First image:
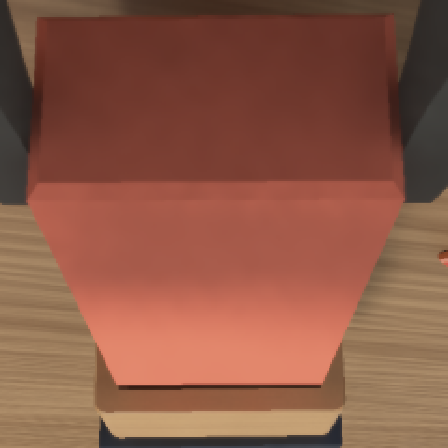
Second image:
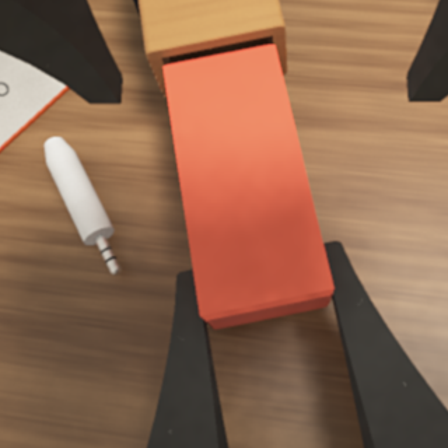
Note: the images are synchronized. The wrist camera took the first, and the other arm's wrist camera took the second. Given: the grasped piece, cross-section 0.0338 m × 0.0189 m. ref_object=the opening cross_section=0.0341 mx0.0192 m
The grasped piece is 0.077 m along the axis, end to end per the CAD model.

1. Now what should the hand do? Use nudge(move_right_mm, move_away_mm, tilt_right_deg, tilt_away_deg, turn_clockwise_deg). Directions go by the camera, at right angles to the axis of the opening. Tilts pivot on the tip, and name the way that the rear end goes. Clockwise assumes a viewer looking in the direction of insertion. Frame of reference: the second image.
nudge(0.0, -0.1, 0, 0, -1)
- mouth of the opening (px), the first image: [218, 334]
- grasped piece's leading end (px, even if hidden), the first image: [218, 330]
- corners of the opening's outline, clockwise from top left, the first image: [120, 282], [316, 279], [321, 387], [118, 390]
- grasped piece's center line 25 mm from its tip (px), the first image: [218, 282]
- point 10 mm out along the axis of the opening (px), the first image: [218, 317]
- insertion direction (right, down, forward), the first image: [0.02, 0.27, 0.96]
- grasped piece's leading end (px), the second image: [222, 69]
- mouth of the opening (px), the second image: [221, 64]
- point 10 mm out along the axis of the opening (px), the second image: [226, 91]
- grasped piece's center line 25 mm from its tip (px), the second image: [235, 139]
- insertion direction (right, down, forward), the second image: [-0.19, -0.91, 0.38]
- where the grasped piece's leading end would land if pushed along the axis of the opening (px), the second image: [221, 65]
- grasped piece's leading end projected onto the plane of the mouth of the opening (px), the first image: [218, 333]
